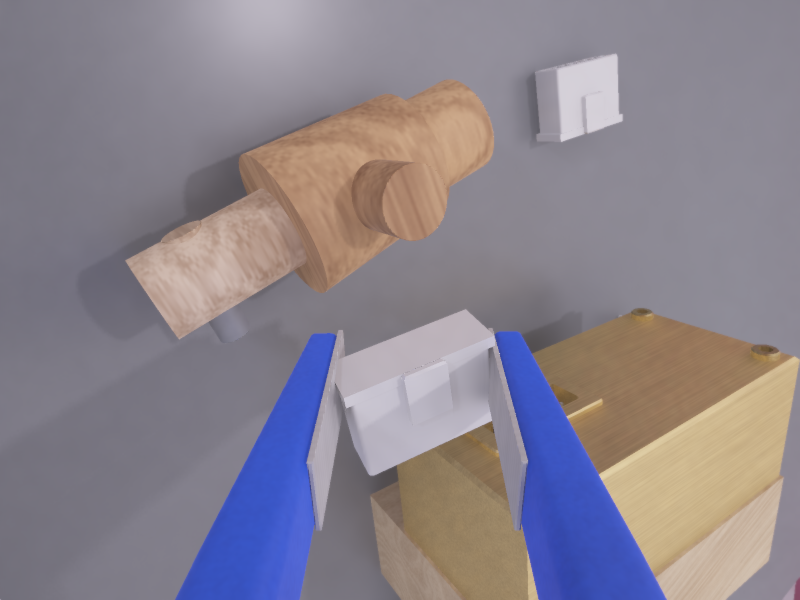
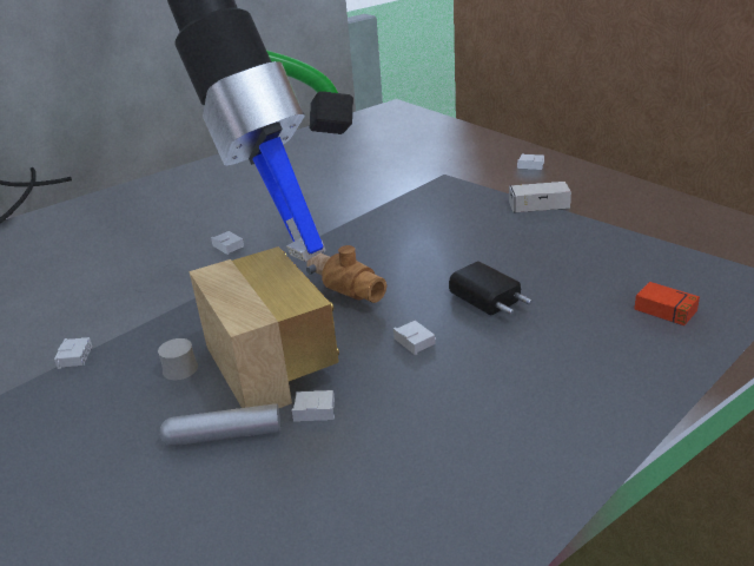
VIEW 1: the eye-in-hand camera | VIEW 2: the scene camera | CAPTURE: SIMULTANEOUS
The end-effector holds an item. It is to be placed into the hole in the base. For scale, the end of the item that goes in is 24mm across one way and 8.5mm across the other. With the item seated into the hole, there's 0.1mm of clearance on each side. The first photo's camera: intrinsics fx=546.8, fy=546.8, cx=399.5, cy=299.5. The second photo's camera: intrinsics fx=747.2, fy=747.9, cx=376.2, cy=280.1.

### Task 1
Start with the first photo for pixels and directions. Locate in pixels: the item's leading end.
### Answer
(424, 432)
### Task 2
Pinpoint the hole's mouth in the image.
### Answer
(527, 408)
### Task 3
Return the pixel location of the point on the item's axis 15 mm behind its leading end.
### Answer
(412, 367)
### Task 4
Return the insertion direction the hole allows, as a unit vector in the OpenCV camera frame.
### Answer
[0.10, 0.93, 0.35]
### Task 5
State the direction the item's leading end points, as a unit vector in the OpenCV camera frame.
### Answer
[0.15, 0.83, 0.54]
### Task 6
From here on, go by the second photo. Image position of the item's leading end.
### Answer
(295, 253)
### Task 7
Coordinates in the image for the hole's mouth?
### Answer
(297, 288)
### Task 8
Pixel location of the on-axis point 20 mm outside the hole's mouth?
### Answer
(323, 280)
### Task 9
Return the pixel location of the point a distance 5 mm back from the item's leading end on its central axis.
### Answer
(301, 250)
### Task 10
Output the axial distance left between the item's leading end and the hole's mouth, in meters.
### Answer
0.0132 m
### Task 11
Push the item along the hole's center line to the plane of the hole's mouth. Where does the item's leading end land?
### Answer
(279, 258)
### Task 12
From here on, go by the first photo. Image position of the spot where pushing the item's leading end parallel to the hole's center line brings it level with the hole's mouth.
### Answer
(430, 492)
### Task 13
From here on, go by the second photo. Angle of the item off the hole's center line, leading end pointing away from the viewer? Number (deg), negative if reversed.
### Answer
-3
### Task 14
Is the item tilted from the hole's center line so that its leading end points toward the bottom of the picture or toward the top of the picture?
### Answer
Down
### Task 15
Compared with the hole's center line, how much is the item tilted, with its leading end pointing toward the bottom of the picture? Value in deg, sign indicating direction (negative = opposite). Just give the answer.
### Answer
12
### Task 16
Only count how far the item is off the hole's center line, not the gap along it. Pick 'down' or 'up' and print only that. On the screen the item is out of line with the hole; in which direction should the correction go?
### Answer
down
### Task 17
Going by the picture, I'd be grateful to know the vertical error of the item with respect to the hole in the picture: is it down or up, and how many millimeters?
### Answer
Up, 24.8 mm
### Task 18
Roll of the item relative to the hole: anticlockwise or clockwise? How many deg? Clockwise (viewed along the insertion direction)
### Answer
Clockwise, 9 degrees
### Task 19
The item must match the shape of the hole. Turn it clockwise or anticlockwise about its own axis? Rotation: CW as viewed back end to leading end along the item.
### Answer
Anticlockwise
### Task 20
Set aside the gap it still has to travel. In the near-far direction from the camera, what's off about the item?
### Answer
It's too far from the camera.
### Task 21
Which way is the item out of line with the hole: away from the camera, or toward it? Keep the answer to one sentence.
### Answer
It is out of line away from the camera.
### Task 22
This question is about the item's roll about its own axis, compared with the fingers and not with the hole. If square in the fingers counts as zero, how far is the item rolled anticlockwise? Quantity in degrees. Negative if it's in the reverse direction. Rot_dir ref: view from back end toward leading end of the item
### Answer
25
